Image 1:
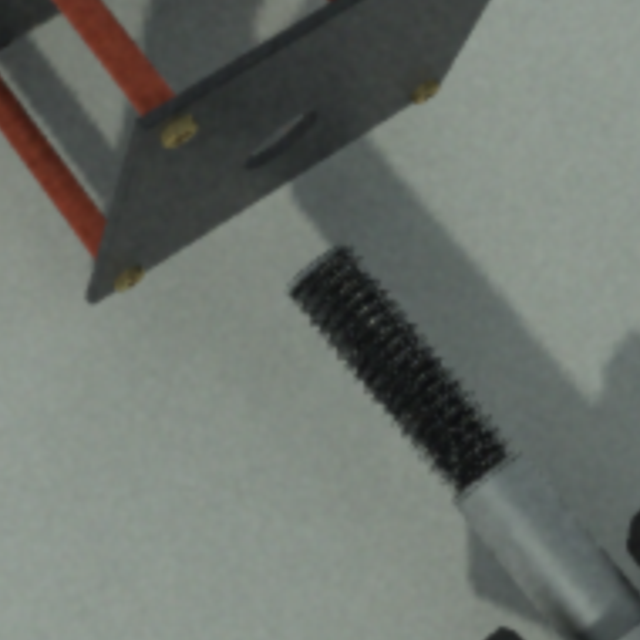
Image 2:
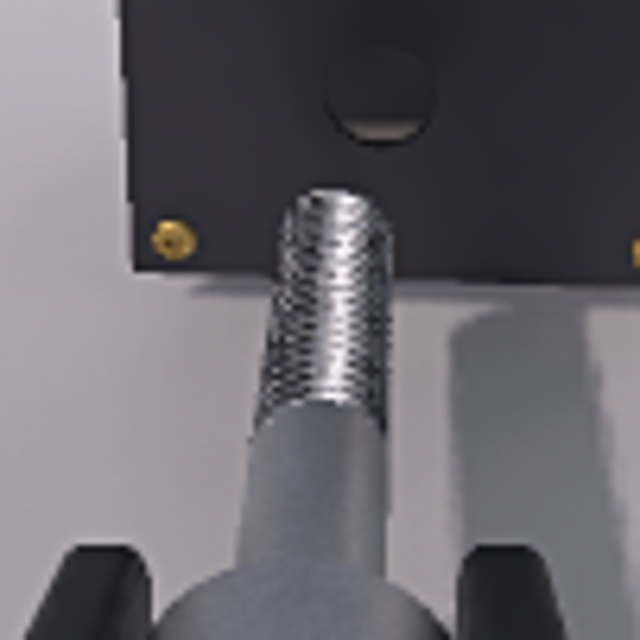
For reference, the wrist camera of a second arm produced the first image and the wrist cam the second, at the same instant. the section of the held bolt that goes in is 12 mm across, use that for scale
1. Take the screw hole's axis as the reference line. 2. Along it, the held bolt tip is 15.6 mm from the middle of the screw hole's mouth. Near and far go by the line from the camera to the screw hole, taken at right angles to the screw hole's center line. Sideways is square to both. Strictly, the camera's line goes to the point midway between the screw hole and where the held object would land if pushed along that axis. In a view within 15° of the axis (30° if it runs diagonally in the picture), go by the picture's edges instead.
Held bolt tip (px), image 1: [315, 266]
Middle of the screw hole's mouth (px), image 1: [281, 140]
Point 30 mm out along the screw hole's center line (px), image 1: [418, 314]
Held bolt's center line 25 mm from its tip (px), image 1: [434, 411]
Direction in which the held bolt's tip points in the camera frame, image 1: [-0.57, -0.74, 0.36]
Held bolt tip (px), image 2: [336, 235]
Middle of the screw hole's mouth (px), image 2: [380, 97]
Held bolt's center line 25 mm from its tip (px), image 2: [325, 379]
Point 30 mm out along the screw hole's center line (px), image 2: [367, 232]
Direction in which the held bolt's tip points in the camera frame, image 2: [0.02, -0.34, 0.94]
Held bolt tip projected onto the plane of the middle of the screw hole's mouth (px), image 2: [346, 166]
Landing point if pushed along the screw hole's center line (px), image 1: [248, 179]

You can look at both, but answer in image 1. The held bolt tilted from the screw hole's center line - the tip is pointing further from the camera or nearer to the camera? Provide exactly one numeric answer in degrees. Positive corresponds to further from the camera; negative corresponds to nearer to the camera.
-1

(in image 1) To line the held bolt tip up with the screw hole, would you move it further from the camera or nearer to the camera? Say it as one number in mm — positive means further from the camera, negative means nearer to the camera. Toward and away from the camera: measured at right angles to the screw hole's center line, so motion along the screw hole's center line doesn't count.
-7

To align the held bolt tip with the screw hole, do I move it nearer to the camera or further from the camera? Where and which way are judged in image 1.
Nearer

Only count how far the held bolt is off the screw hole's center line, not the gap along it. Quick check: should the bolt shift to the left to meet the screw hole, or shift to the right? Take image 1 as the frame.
It should shift to the right.

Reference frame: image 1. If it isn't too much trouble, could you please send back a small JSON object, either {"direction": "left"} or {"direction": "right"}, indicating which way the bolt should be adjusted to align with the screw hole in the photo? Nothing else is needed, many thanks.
{"direction": "right"}
